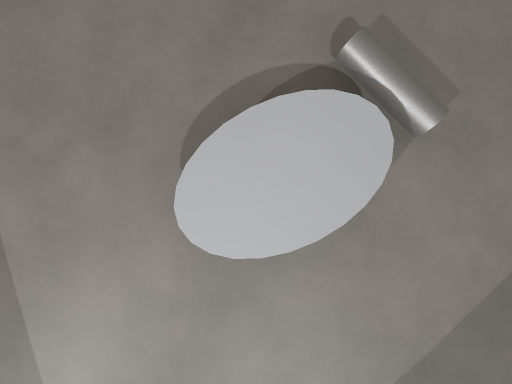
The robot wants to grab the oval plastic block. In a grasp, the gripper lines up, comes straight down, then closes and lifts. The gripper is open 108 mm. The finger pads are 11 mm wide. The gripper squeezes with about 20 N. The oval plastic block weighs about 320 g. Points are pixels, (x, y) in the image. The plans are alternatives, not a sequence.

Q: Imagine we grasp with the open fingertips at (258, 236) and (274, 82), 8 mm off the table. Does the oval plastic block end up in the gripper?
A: No.

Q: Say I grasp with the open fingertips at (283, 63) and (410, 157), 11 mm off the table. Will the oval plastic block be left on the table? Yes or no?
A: Yes

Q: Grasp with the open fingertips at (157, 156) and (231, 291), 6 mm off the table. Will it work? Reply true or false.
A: false

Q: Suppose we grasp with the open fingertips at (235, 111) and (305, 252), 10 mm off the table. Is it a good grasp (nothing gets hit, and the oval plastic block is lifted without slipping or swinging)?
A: Yes

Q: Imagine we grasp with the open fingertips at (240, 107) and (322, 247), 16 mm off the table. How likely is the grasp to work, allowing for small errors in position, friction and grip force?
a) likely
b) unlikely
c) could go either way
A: a

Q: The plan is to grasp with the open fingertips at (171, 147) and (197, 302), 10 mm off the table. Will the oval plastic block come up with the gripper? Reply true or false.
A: false

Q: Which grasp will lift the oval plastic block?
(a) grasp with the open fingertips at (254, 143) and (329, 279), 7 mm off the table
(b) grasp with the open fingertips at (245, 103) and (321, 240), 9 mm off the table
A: (b)

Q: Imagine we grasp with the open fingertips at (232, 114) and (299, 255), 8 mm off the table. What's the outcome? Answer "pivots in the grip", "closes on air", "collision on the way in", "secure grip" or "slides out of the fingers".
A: secure grip

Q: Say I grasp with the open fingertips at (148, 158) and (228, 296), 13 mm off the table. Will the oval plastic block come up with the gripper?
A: No.

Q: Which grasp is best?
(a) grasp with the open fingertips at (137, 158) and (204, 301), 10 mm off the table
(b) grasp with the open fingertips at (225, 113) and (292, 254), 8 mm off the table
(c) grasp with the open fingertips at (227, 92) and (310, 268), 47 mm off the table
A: (b)

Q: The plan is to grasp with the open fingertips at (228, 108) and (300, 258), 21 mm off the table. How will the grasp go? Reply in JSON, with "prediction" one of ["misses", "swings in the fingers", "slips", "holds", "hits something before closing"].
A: {"prediction": "holds"}
